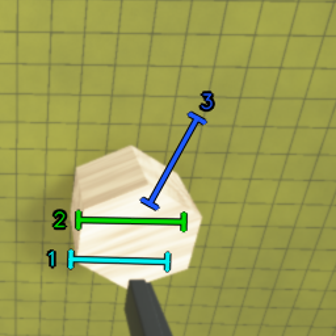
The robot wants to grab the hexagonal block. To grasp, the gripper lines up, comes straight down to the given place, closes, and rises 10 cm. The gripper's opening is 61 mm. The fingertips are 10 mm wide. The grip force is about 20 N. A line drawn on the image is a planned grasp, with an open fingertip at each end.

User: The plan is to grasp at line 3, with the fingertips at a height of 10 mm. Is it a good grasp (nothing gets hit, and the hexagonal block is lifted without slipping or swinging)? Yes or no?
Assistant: No
